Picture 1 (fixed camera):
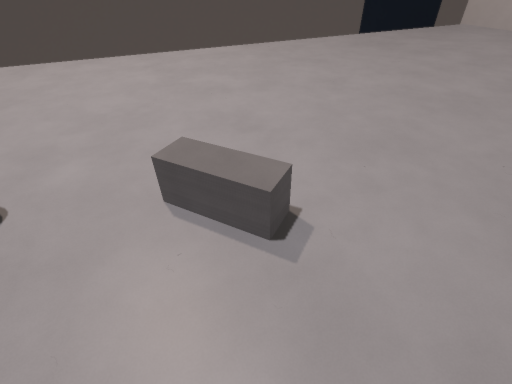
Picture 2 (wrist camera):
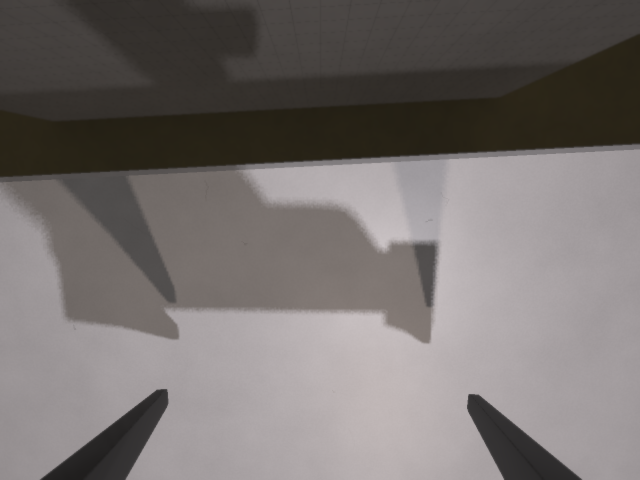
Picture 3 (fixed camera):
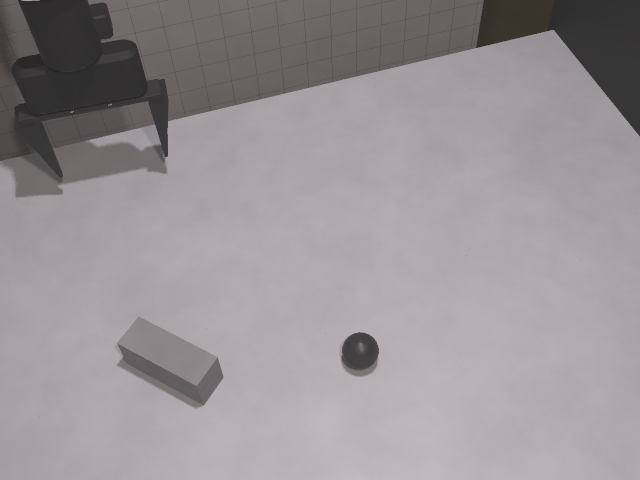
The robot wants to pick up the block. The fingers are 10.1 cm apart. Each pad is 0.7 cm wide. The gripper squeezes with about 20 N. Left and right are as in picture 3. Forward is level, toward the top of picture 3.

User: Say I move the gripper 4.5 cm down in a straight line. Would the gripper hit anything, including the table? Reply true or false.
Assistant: true
